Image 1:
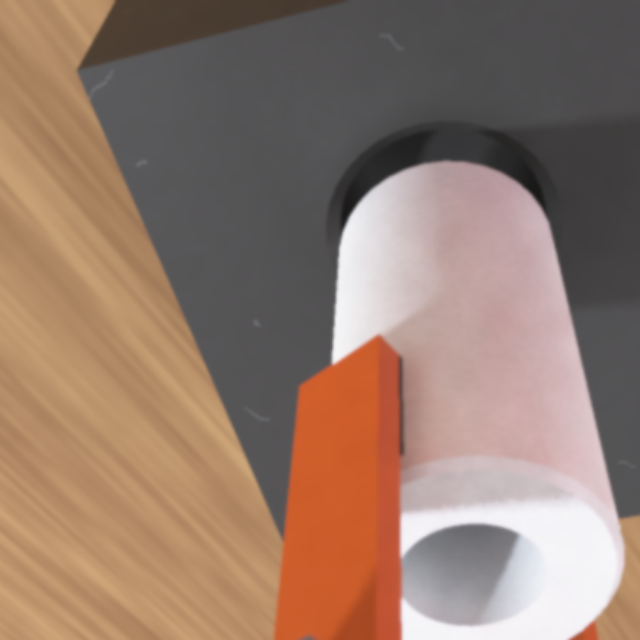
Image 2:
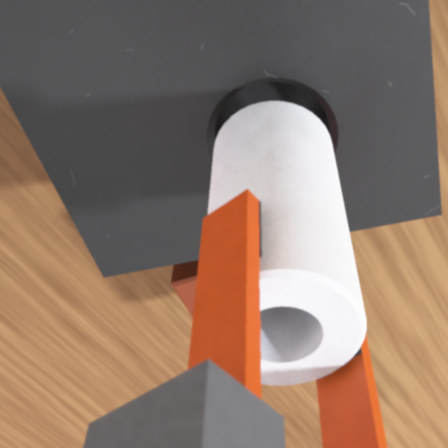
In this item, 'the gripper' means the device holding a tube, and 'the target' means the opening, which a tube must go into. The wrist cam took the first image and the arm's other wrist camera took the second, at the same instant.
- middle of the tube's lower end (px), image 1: (446, 260)
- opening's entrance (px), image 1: (443, 233)
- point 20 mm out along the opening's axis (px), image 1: (450, 310)
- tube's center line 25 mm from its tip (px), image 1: (454, 367)
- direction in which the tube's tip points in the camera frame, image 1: [0.00, -0.64, 0.77]
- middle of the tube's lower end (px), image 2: (273, 155)
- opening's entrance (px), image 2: (272, 139)
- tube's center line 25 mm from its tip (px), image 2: (275, 216)
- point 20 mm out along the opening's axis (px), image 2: (274, 183)
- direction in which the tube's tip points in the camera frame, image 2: [0.00, -0.64, 0.77]
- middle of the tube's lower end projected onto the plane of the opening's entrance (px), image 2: (272, 140)
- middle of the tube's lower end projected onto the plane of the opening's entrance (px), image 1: (443, 232)
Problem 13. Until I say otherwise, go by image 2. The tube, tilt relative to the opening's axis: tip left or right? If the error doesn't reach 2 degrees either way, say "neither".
neither
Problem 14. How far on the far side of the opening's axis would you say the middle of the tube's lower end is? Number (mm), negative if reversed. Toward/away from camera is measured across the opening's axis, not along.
+0.1
